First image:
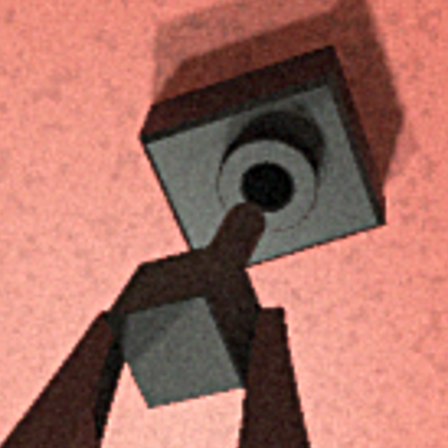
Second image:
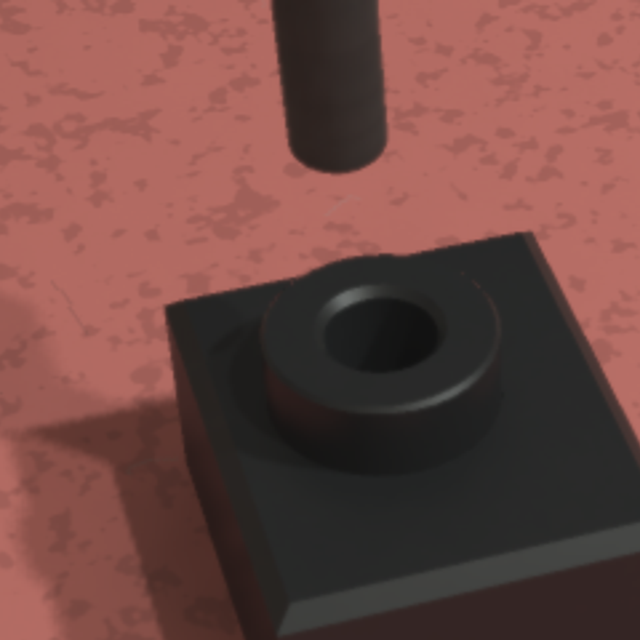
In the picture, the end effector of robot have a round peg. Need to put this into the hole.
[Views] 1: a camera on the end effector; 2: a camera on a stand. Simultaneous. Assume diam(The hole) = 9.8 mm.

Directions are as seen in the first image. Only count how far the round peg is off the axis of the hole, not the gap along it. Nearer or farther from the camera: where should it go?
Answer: farther
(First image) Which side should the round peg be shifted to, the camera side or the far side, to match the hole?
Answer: The far side, 2 mm.
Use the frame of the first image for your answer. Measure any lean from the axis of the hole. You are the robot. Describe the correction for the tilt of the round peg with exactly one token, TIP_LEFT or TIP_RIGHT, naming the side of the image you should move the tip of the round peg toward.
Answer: TIP_LEFT
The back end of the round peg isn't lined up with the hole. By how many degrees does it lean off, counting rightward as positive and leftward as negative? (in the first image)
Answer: -8°
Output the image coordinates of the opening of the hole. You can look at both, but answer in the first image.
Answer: x=267, y=187
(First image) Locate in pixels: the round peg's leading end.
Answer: x=247, y=220
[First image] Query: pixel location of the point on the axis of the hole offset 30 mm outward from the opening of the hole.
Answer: x=258, y=251
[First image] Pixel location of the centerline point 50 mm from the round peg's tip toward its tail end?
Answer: x=176, y=351
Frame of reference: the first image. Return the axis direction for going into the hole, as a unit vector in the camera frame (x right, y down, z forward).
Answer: [-0.02, -0.51, 0.86]
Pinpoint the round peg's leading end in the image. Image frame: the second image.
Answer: x=338, y=143
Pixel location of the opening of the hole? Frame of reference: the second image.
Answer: x=380, y=327
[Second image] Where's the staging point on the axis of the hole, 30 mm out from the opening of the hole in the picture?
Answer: x=362, y=28
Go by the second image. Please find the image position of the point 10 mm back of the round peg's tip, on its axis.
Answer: x=329, y=47
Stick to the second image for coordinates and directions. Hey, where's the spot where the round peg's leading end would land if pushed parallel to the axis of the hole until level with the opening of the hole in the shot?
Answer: x=353, y=348
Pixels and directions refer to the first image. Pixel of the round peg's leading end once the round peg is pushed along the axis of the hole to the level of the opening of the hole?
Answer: x=254, y=177
